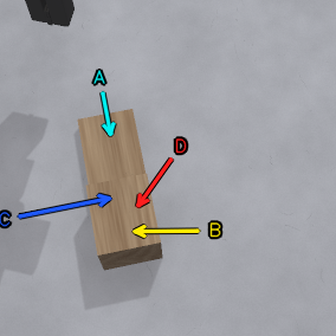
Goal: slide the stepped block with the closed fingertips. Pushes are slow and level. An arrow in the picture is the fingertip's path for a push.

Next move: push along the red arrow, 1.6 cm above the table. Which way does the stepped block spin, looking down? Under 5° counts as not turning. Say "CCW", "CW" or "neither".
CW

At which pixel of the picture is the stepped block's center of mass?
(121, 202)

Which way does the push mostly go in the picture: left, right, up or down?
down
